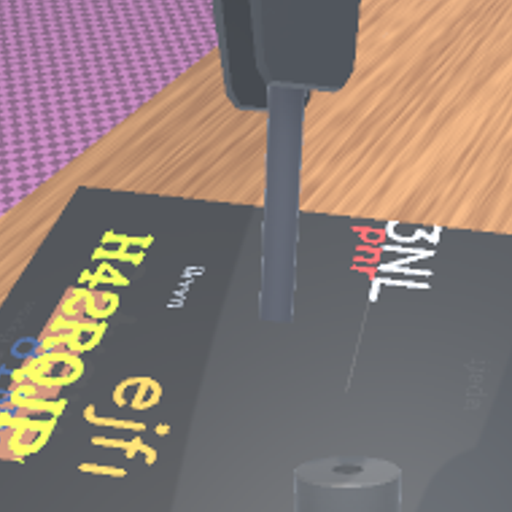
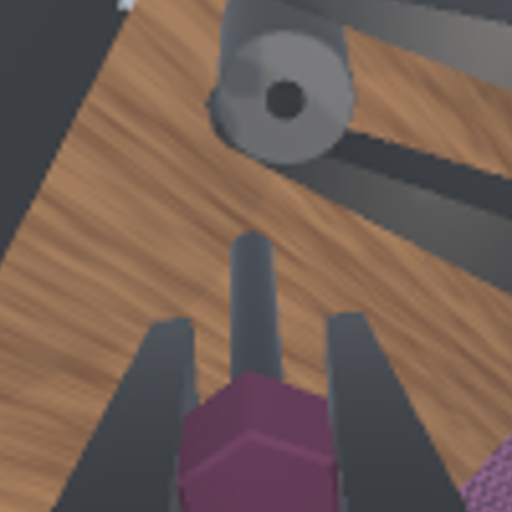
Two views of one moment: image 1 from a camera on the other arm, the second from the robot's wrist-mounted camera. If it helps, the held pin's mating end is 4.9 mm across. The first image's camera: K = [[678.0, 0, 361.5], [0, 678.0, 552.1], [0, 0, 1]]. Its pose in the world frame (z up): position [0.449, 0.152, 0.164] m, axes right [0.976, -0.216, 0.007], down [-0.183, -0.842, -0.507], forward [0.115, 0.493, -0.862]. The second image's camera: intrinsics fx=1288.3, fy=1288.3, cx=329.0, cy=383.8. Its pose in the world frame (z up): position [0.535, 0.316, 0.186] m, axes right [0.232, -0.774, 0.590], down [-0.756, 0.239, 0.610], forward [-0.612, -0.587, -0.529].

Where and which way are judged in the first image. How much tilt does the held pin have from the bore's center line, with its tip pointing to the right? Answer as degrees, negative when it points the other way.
-6

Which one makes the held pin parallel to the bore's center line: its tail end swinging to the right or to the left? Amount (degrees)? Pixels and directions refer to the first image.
Left, 6°

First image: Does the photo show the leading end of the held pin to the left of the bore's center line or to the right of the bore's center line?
Left

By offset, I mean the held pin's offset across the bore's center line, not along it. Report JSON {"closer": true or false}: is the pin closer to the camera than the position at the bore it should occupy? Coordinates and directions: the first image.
{"closer": false}

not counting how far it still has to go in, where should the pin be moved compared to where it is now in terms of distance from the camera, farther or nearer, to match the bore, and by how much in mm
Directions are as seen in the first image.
nearer, 1.0 mm
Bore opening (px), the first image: (347, 469)
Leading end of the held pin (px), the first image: (276, 320)
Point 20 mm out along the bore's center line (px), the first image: (346, 340)
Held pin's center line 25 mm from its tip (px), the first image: (285, 126)
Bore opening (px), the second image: (285, 100)
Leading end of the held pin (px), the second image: (251, 251)
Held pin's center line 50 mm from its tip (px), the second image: (261, 479)
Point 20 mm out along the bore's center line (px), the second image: (288, 162)
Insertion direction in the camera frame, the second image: [-0.05, -0.53, 0.84]
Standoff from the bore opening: 22.8 mm
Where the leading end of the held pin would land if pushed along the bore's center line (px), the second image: (252, 172)
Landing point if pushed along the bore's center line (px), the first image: (283, 468)
